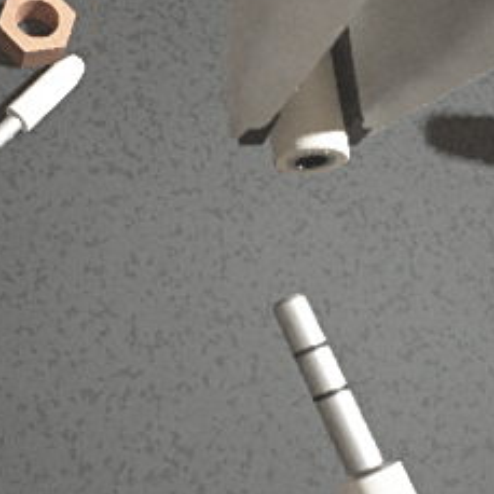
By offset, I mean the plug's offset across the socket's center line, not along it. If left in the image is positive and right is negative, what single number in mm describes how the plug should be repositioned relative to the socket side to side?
-8 mm
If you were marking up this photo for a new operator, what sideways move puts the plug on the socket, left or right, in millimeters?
Right, 8 mm
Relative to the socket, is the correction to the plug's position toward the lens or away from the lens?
Away from the lens
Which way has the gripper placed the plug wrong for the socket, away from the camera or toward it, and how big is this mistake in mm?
Toward the camera, 5 mm.
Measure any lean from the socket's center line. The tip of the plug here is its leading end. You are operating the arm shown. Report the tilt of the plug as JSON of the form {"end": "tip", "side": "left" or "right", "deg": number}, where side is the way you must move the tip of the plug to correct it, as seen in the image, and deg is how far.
{"end": "tip", "side": "right", "deg": 18.1}
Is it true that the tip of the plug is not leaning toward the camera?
No
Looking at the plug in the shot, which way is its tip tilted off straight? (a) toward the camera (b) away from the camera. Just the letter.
a
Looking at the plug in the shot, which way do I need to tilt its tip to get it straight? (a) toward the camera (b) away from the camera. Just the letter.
b
